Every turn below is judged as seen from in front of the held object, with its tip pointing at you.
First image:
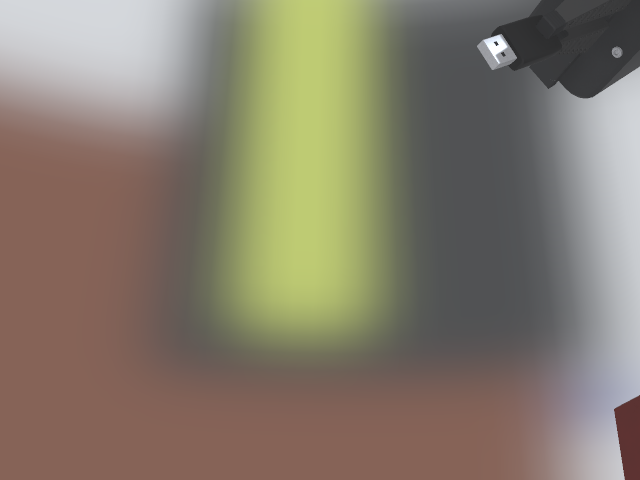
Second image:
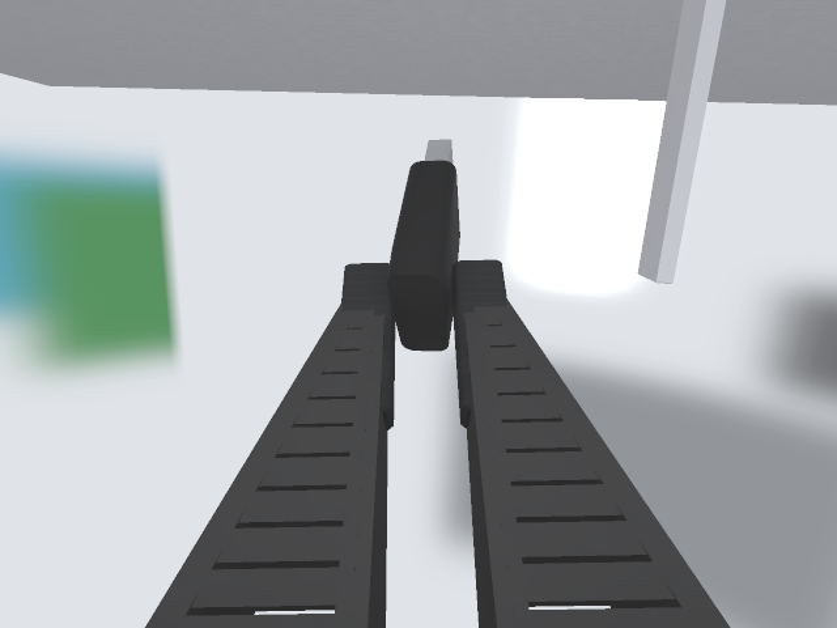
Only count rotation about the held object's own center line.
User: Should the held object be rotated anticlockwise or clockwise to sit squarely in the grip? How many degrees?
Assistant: anticlockwise, 5°
